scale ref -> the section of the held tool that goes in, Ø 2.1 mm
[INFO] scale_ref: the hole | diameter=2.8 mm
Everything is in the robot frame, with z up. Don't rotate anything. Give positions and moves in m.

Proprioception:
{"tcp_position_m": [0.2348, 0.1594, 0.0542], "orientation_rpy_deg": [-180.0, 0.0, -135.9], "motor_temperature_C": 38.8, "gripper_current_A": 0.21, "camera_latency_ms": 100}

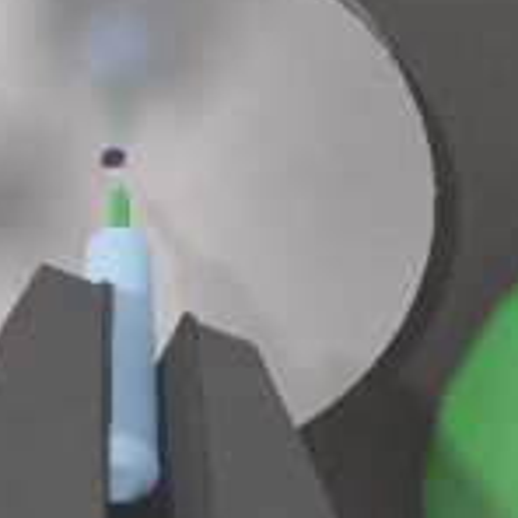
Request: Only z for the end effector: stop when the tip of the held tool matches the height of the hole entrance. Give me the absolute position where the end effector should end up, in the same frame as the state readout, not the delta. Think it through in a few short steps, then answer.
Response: Now at [0.2348, 0.1594, 0.0542]
Move by [0.0000, 0.0000, -0.0060]
x: 0.2348 + 0.0000 = 0.2348
y: 0.1594 + 0.0000 = 0.1594
z: 0.0542 - 0.0060 = 0.0482
=> [0.2348, 0.1594, 0.0482]
